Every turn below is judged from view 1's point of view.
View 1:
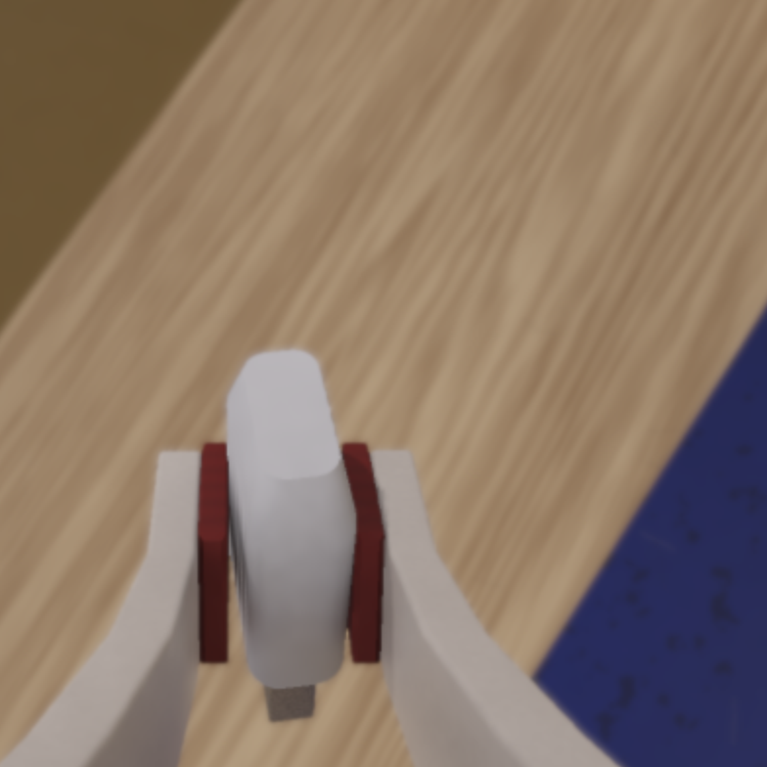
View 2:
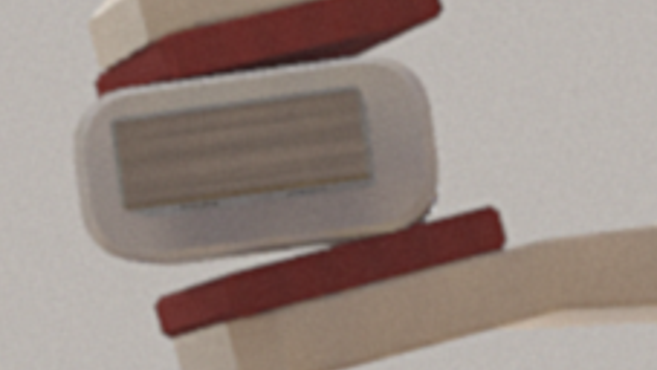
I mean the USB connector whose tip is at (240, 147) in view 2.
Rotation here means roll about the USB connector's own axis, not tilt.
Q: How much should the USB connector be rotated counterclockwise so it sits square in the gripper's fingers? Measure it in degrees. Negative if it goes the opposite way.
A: -7.7
